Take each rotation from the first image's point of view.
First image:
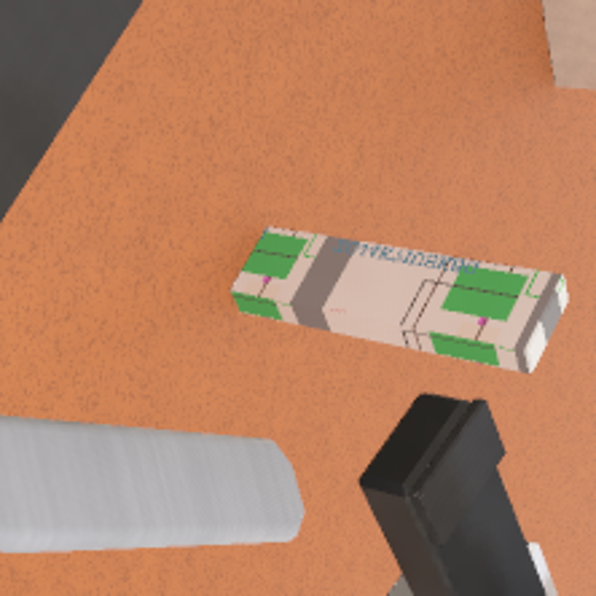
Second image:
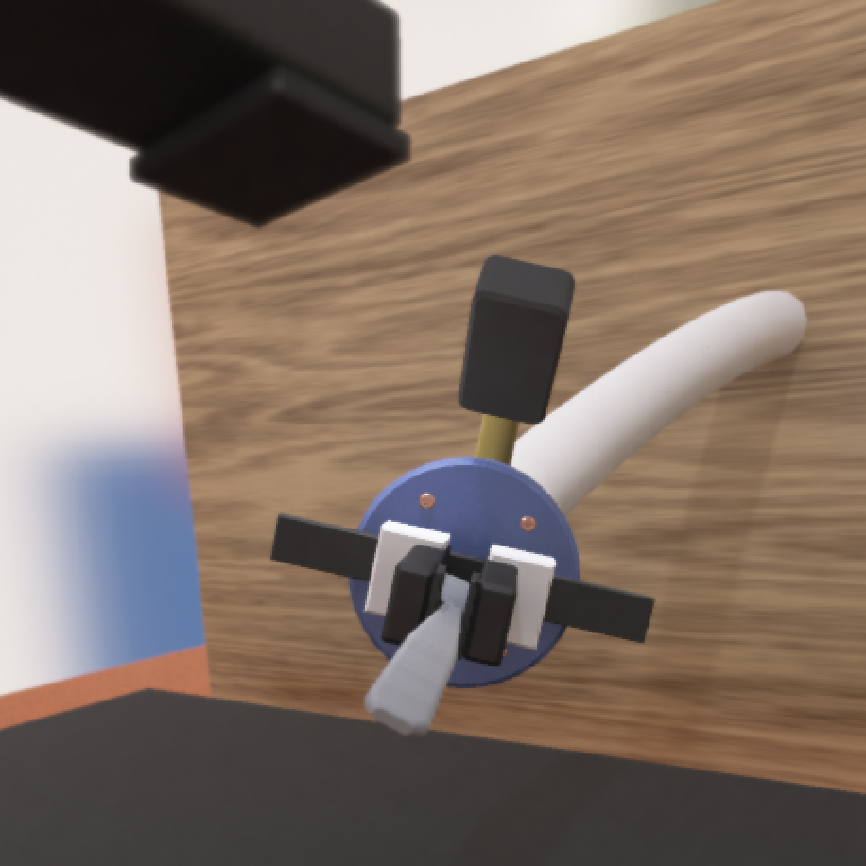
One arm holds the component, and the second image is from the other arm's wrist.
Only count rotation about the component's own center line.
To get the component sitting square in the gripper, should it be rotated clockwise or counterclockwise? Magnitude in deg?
clockwise, 16 deg
